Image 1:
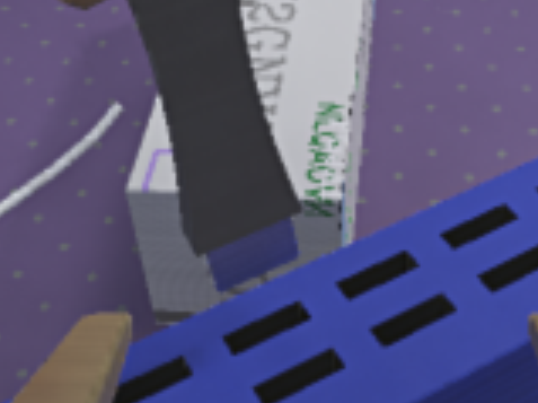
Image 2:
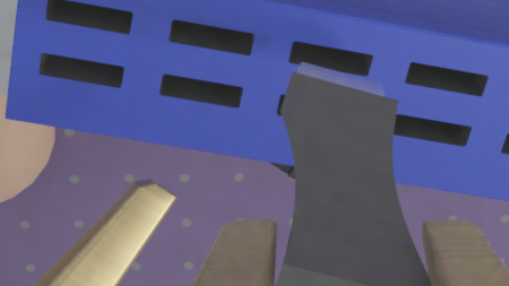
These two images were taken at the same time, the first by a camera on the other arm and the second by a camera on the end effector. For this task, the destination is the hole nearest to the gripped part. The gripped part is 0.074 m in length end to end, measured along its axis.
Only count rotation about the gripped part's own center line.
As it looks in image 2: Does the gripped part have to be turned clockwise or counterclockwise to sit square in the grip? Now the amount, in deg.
Counterclockwise, 16°
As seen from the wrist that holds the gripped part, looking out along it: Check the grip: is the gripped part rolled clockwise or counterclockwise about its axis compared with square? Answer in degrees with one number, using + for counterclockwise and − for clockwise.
-16
